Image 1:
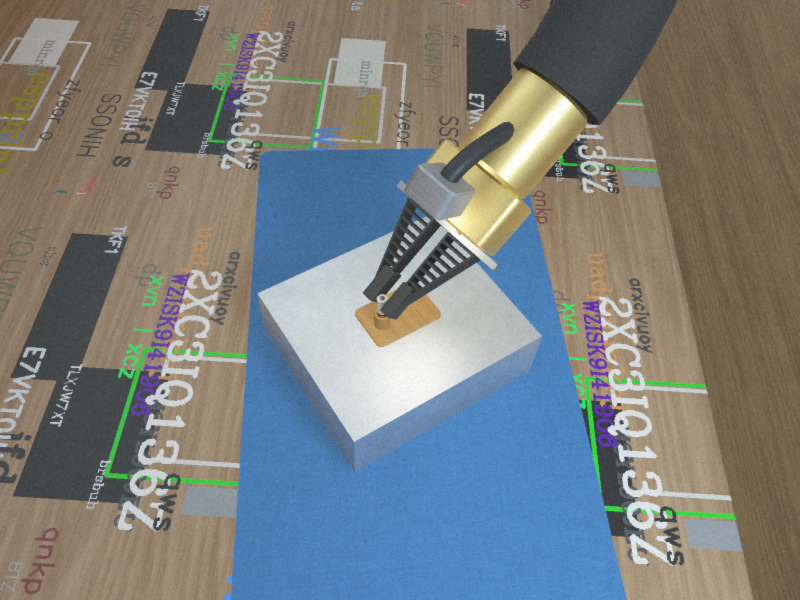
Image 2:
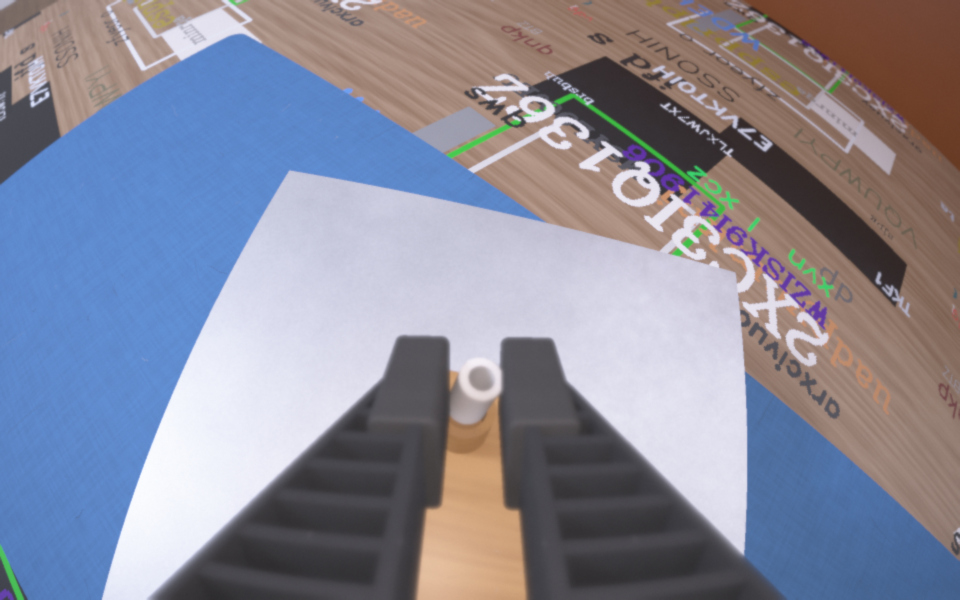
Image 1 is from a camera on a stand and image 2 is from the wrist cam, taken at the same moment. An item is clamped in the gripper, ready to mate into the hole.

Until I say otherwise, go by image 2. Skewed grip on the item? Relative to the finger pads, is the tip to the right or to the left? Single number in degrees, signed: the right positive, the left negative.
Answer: -11
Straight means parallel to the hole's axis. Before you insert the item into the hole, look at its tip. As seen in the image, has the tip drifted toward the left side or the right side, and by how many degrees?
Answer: The left side, 6 degrees
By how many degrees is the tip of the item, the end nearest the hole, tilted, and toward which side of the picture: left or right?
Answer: 6° to the left
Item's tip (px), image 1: (382, 310)
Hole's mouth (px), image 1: (382, 313)
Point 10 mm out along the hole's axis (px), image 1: (382, 305)
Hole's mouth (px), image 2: (465, 408)
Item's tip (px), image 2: (466, 404)
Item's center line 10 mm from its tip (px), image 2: (476, 388)
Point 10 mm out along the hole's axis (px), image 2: (469, 392)
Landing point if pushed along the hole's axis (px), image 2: (465, 409)
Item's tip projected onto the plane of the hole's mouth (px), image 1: (382, 313)
